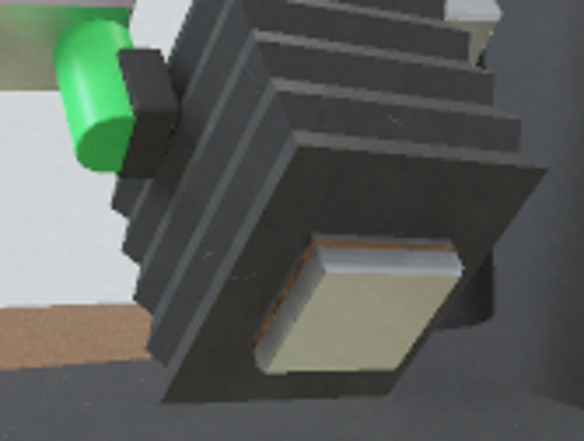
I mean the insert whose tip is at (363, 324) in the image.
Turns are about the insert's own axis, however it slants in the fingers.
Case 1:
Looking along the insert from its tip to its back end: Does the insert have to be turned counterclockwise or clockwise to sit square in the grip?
Counterclockwise
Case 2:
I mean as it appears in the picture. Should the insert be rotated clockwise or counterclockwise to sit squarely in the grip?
Counterclockwise
